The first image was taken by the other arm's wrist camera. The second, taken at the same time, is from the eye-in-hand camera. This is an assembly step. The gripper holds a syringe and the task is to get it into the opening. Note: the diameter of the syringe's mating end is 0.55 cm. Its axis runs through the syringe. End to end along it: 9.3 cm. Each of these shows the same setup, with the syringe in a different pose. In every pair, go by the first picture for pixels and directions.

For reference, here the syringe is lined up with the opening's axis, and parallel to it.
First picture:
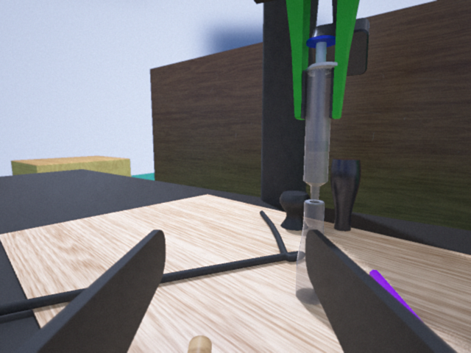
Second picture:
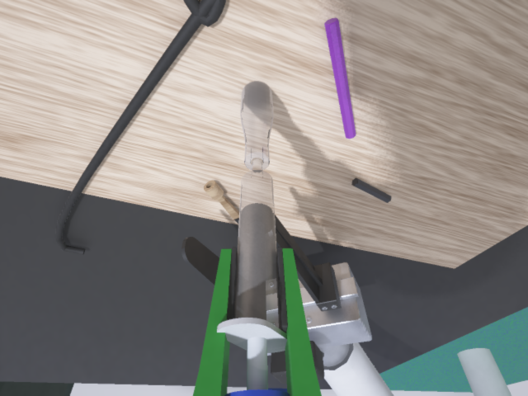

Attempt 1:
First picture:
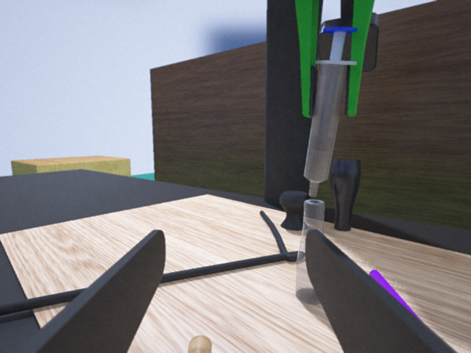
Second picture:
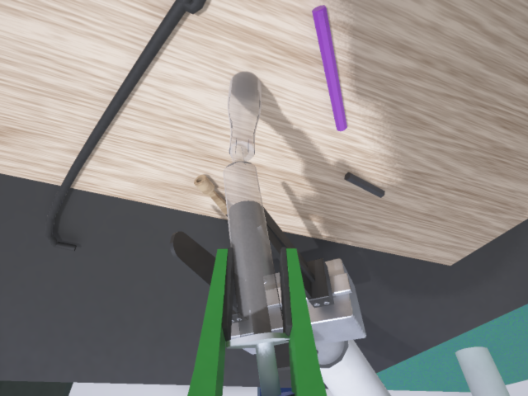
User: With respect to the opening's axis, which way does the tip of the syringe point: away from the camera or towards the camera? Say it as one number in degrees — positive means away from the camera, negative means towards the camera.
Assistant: +12

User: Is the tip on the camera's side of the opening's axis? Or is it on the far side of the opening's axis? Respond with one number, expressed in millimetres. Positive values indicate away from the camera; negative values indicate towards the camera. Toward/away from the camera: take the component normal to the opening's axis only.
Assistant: +5

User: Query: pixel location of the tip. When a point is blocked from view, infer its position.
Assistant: [312, 195]
